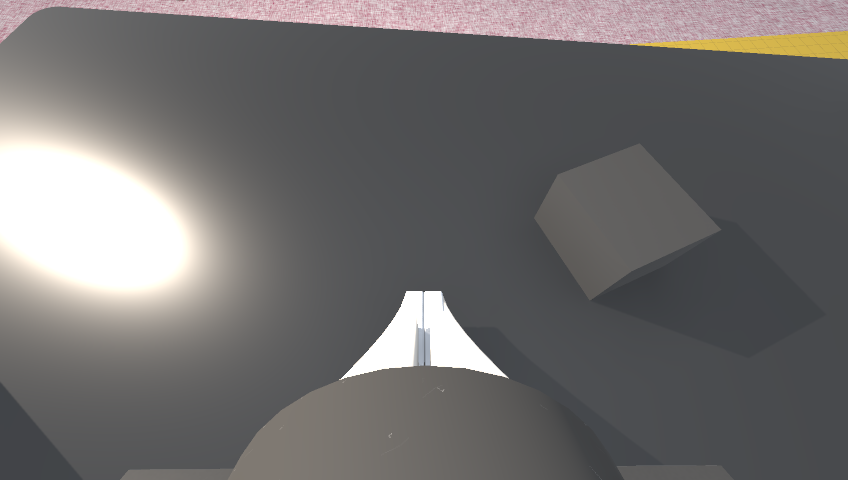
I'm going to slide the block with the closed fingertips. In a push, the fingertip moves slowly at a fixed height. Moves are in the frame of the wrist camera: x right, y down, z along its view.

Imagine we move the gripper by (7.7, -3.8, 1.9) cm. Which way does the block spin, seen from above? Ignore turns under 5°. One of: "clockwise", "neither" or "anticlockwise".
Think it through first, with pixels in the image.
The push goes from (424, 308) to (585, 220).
In the image, it goes mostly right.
The center of mass is at (614, 223). Projected to the push's height, it's at (606, 230).
The push's line passes above the center of mass.
Pushing right, above the center of mass, turns it clockwise.
Answer: clockwise

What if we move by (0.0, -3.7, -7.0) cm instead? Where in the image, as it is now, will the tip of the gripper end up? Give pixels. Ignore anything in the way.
(424, 199)

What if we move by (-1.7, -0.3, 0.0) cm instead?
(384, 302)

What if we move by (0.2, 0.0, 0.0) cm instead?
(428, 308)
